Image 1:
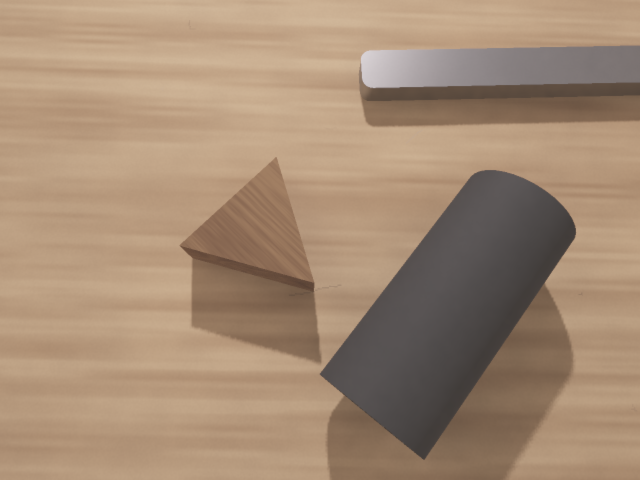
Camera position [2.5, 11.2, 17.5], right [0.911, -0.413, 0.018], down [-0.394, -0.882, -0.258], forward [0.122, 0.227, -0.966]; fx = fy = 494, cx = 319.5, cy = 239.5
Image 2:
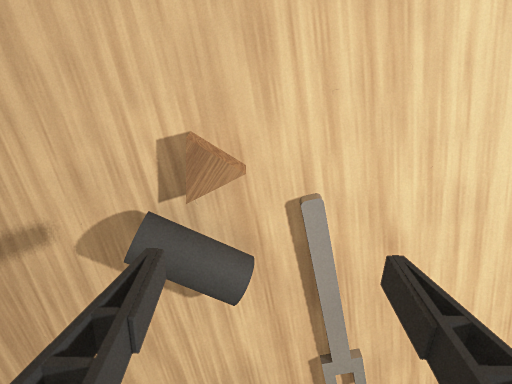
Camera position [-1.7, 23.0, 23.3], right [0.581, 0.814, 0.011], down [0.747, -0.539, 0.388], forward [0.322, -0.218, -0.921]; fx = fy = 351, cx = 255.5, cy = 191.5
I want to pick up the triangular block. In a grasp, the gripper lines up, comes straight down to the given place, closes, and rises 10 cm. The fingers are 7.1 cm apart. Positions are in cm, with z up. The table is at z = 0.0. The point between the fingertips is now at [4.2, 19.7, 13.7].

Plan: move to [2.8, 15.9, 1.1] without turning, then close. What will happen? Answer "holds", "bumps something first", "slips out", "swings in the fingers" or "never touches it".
holds

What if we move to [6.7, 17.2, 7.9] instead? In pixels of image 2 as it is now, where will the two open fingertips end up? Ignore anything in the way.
[187, 256] and [324, 260]

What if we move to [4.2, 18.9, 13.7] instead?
[146, 276] and [361, 281]

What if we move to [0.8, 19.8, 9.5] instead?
[135, 145] and [310, 151]

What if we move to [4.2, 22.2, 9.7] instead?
[232, 177] and [401, 183]

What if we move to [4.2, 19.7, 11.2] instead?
[180, 226] and [360, 231]

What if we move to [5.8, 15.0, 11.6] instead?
[118, 316] and [285, 320]

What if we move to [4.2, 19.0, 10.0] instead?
[173, 220] and [338, 225]
